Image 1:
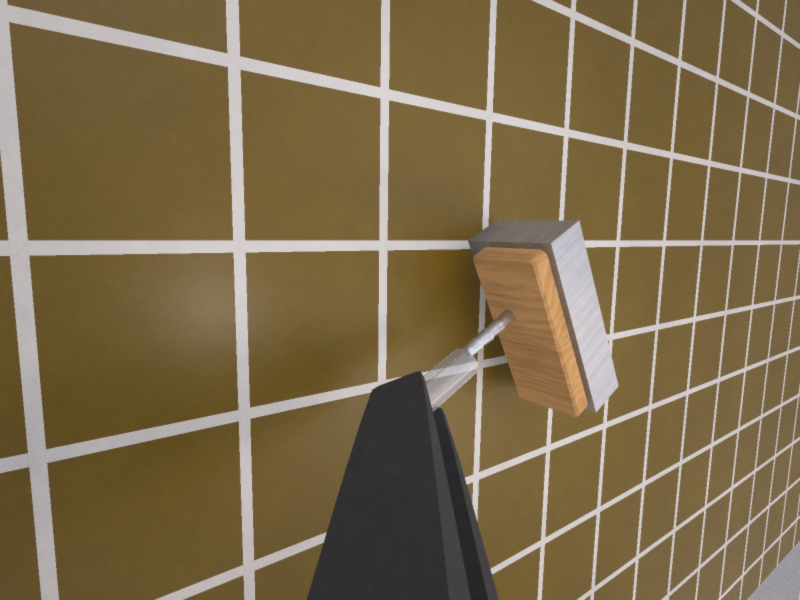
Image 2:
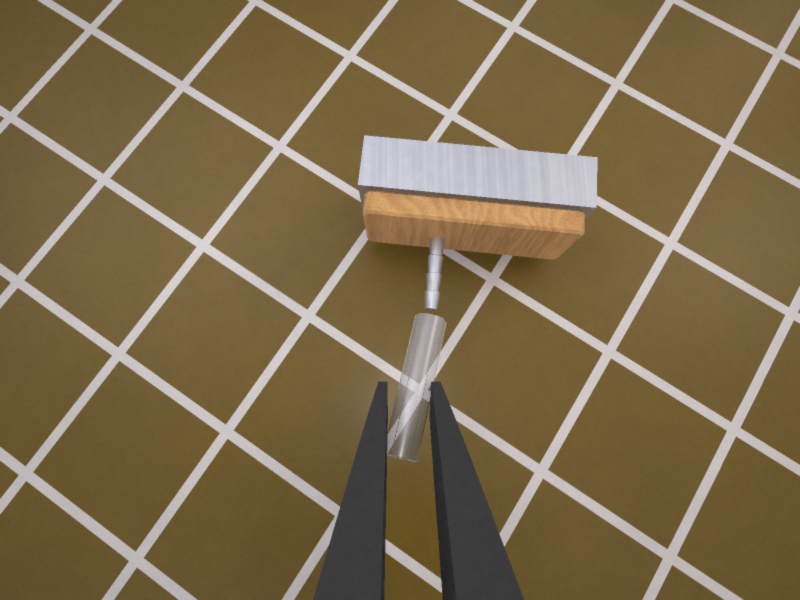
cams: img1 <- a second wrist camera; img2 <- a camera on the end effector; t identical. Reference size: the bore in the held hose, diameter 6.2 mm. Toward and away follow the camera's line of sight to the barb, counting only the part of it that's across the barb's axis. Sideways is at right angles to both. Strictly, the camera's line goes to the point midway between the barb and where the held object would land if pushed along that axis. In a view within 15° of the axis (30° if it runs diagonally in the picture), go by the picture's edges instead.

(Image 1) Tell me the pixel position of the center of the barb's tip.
(466, 353)

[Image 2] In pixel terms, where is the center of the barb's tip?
(430, 309)

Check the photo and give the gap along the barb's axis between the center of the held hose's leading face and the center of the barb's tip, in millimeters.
4.0 mm

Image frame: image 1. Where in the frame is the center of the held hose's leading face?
(465, 361)

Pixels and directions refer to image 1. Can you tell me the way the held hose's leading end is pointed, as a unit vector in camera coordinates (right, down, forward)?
[0.67, -0.42, 0.62]

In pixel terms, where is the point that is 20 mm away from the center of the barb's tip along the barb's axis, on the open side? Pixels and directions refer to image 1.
(430, 384)

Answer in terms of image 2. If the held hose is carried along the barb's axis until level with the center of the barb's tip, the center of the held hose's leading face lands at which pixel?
(431, 307)

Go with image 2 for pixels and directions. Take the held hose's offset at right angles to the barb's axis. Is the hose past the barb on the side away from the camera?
No

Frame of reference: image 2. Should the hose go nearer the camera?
No

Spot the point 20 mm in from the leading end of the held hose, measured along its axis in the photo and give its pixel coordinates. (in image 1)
(432, 390)

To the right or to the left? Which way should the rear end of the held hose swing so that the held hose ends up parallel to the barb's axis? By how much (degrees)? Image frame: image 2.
right, 7°

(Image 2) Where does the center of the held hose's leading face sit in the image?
(430, 318)

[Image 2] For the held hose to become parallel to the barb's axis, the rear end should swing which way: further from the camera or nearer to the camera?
further

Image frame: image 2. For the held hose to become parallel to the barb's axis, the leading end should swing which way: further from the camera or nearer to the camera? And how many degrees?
nearer, 9°

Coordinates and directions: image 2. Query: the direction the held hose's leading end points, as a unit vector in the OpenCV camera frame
[0.23, -0.91, 0.35]

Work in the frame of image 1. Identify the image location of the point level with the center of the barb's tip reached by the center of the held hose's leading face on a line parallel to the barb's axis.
(472, 355)

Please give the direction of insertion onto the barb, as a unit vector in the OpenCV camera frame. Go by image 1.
[0.72, -0.52, 0.46]

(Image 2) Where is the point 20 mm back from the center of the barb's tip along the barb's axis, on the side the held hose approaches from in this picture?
(425, 364)

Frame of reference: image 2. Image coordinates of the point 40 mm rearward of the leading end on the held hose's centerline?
(405, 432)
